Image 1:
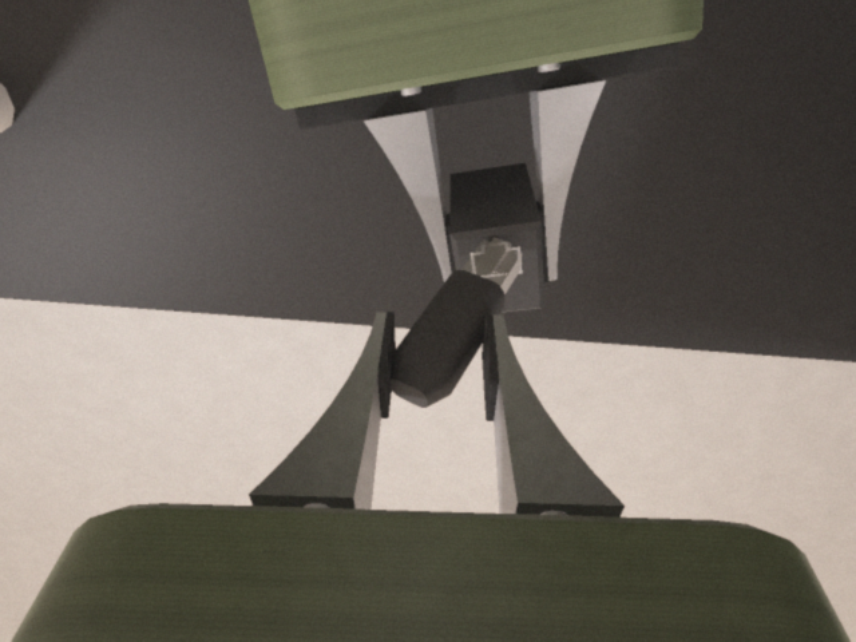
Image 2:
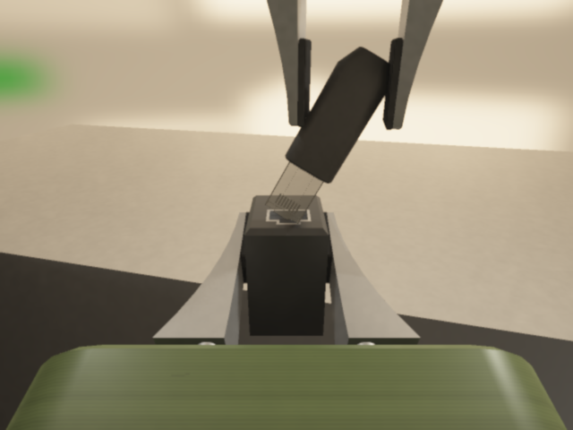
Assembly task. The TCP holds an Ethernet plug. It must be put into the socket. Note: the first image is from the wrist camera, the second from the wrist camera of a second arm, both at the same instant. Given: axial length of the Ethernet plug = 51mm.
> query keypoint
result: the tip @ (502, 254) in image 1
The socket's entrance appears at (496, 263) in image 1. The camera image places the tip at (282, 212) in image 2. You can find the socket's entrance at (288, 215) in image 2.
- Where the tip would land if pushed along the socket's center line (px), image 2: (282, 222)
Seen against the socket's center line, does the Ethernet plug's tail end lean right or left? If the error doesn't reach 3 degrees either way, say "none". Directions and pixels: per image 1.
Left
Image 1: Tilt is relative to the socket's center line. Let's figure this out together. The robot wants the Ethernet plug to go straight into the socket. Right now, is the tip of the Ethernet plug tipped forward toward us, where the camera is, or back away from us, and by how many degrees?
Forward toward us, 7 degrees.
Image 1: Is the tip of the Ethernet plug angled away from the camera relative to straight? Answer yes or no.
no
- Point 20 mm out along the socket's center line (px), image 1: (501, 306)
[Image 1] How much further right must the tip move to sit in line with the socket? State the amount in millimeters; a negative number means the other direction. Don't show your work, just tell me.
-1.9
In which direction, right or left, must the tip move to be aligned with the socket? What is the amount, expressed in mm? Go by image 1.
Left, 1.9 mm
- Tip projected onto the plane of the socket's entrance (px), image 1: (501, 247)
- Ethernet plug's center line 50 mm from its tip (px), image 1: (409, 392)
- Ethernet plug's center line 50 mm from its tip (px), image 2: (373, 58)
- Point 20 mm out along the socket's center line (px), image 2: (288, 154)
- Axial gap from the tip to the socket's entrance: 3.3 mm
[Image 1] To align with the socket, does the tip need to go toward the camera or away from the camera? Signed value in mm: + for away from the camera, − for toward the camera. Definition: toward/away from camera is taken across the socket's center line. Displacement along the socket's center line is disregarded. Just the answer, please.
4.9
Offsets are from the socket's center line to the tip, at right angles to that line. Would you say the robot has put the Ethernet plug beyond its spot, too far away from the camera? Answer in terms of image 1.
No
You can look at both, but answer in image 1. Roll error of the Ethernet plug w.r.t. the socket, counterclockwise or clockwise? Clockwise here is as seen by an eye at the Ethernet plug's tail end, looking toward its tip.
Clockwise
